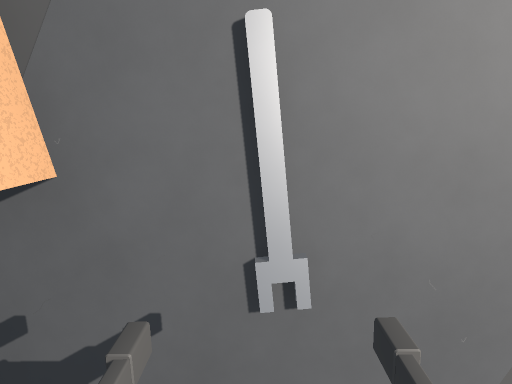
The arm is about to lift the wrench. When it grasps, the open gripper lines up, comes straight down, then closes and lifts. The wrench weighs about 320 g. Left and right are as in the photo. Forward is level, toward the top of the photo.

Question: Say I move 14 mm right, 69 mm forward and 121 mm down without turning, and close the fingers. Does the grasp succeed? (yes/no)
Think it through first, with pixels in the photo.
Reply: Open fingertips: [221, 136] and [340, 134]
Their height above the table: 7 mm
Way in: clear.
The fingers overlap it by 3 mm from their tips.
Width at the pads: 17 mm
Once gripped, the pads press on it head-on.
Weight: about 320 g
Center of mass: [273, 185], 34 mm horizontally from the middle of where it's gripped
The pads can hold that.
Answer: yes

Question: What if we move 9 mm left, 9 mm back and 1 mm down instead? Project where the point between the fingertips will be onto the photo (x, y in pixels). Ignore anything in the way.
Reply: [237, 353]

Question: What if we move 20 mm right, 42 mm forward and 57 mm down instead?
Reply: [300, 191]

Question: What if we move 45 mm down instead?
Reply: [260, 280]

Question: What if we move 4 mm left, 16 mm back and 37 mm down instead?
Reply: [251, 318]

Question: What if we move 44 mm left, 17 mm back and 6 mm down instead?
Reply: [149, 365]

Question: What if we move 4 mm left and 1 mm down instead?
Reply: [252, 333]

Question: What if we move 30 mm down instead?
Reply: [261, 295]
